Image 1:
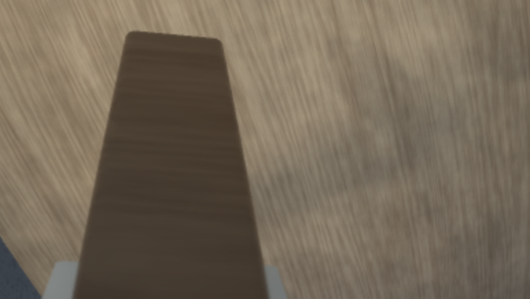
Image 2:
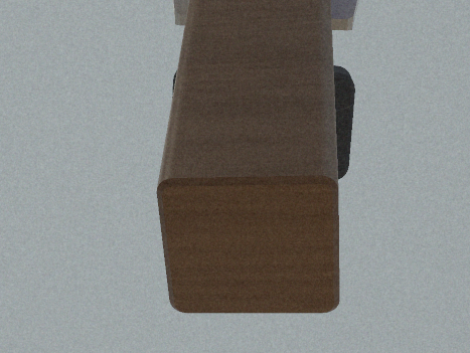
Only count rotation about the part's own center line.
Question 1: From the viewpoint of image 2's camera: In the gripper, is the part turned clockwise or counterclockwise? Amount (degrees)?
Counterclockwise, 4.2 degrees

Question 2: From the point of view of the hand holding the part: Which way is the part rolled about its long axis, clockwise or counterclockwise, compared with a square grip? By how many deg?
Clockwise, 4.2 degrees

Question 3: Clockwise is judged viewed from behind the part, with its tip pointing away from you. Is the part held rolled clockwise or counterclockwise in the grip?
Clockwise
